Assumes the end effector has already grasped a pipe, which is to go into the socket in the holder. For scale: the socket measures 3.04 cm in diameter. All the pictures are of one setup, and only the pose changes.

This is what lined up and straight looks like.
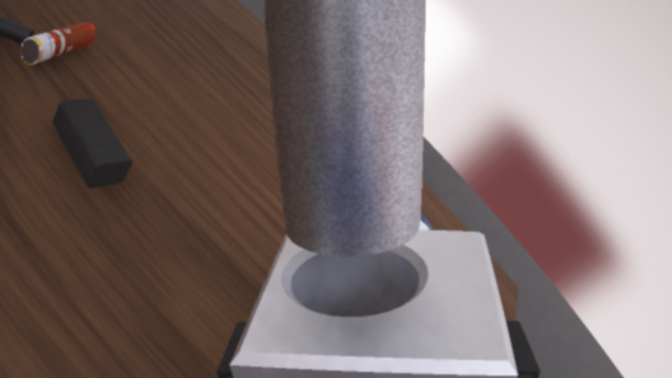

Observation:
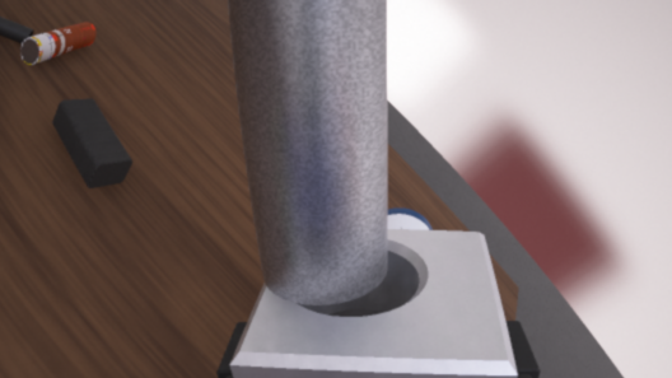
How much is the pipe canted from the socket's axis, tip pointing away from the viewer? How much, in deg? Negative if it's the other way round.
0.0
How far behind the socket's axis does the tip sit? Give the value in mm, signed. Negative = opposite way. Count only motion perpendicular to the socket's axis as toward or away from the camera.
2.2
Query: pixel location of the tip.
(325, 267)

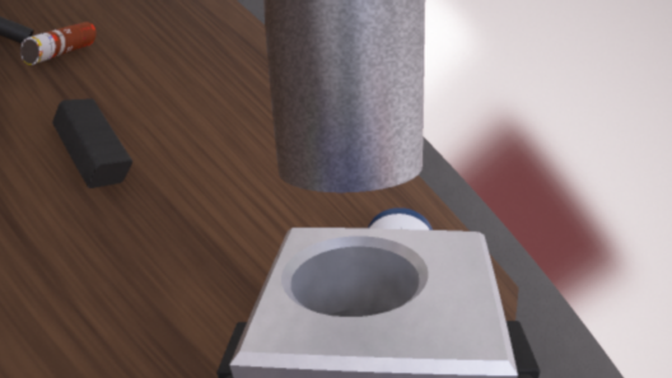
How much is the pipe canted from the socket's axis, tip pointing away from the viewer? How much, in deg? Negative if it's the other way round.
-0.5
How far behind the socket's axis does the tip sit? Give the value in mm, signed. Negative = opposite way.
0.0
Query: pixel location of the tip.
(350, 164)

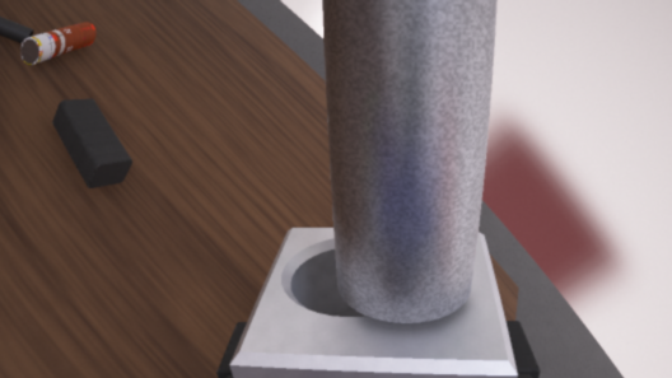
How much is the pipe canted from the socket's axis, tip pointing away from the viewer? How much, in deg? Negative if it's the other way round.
0.0
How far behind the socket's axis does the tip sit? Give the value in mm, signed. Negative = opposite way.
-6.4
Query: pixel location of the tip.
(404, 280)

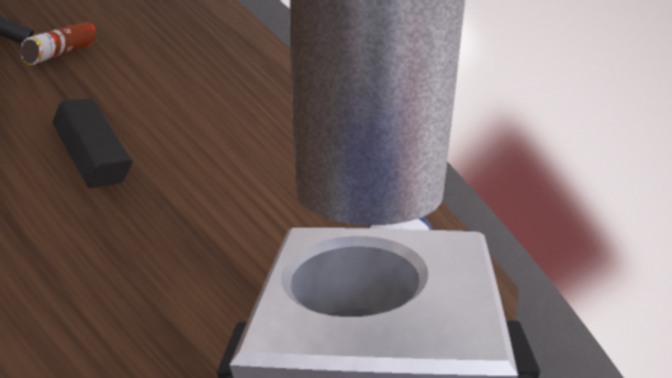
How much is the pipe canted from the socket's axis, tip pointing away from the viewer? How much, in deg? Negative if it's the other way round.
3.8
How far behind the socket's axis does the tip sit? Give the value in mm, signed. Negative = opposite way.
-4.3
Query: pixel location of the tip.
(369, 187)
